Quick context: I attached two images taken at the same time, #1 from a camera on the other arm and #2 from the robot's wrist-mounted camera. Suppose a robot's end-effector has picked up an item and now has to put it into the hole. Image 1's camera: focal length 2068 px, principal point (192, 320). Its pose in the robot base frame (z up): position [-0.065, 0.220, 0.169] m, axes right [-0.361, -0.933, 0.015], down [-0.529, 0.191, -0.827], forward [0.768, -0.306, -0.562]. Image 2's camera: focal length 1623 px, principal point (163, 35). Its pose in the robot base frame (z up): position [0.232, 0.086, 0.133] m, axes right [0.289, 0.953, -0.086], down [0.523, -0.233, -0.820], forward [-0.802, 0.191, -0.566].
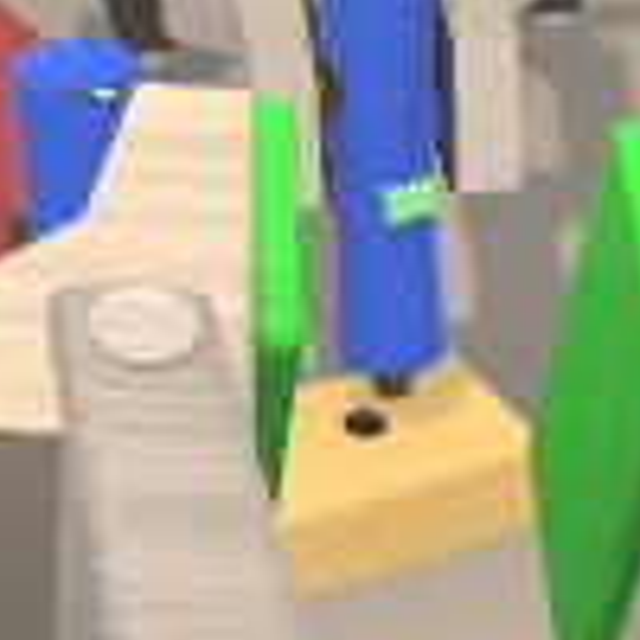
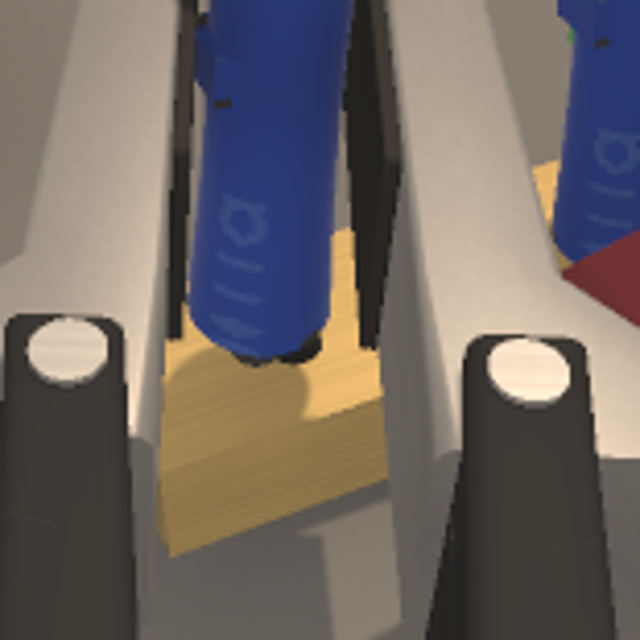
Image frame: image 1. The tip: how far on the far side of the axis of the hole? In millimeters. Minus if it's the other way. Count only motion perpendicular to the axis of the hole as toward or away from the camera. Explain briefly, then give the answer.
Image 1: tip at (393, 389), hole at (364, 424)
Image 2: tip at (255, 347), hole at (293, 343)
Let g be the gap along the axis, d the offset away from image 1's camera, and s the offset to the right in image 1
s ≈ 3.2 mm
In image 1 it looks 4.7 mm out along the axis: 0.8 g + 0.6 d = 4.7
In image 2 it looks -0.3 mm out along the axis: 0.7 g - 0.7 d + 0.12 s = -0.3
Solving: g = 2.9 mm, d = 3.9 mm
Final answer: 3.9
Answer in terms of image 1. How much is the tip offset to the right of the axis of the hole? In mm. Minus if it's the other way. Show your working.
Tip at (393, 389), hole at (364, 424)
Gap along the axis ≈ 3.0 mm
Pushed straight in, it lands at (391, 408)
Its miss has a component of 25.7 px right
Scale that way ≈ 7.95 px/mm
Offset = 25.7 / 7.95 = 3.2 mm
Final answer: 3.2
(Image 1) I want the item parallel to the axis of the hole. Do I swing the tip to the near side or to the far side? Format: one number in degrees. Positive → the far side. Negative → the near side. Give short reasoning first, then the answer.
If it were straight, the item would be seen about 54° from end-on
It's seen about 56° from end-on
Its rear end leans 56 - 54 = 2° to the far side, so its tip points to the near side
Final answer: 2
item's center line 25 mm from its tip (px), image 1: (385, 217)
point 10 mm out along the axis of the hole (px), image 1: (369, 359)
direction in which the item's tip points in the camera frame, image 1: [0.09, 0.84, 0.53]
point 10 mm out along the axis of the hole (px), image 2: (289, 270)
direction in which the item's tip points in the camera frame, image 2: [-0.02, 0.80, 0.60]
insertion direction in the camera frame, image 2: [0.09, 0.82, 0.57]
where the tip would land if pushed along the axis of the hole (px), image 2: (256, 368)
